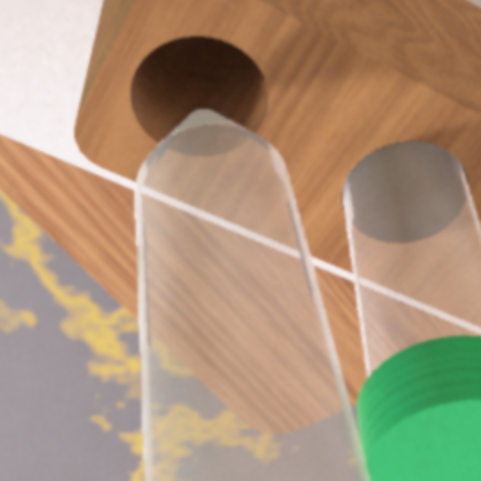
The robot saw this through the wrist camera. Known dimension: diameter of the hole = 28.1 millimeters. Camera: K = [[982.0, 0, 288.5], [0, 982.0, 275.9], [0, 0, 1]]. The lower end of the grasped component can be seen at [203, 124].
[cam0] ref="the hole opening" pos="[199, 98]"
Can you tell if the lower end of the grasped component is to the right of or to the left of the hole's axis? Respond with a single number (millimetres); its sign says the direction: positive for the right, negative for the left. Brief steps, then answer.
Leading end at [203, 124], hole at [199, 98]
Gap along the axis ≈ 9.6 mm
Pushed straight in, it lands at [204, 99]
Its miss has a component of 4.8 px to the right
Scale that way ≈ 4.94 px/mm
Offset = 4.8 / 4.94 = 1.0 mm
Final answer: 1.0

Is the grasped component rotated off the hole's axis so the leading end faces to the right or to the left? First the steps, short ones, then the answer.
Leading end at [203, 124]
50 mm back along its center line: [226, 280]
If it were straight, that would be at [195, 295]
The difference has a component of 30.4 px to the right
At about 6.39 px/mm, that's 30.4 / 6.39 = 4.8 mm
Its rear end leans asin(4.8 / 50) = 6° that way, so its leading end points to the left
Final answer: left

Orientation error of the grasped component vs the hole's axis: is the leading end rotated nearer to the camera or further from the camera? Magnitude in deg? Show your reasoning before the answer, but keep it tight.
Leading end at [203, 124]
50 mm back along its center line: [226, 280]
If it were straight, that would be at [195, 295]
The difference has a component of 15.0 px nearer to the camera
At about 4.76 px/mm, that's 15.0 / 4.76 = 3.2 mm
Its rear end leans asin(3.2 / 50) = 4° that way, so its leading end points further from the camera
Final answer: further, 4 deg

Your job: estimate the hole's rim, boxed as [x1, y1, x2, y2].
[130, 36, 268, 156]

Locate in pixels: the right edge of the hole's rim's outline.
[268, 103]

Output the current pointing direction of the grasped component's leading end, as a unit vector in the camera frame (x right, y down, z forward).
[-0.14, -0.61, 0.78]

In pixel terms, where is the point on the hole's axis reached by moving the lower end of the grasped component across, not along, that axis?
[198, 124]

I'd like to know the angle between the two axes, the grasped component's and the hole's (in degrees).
7 deg
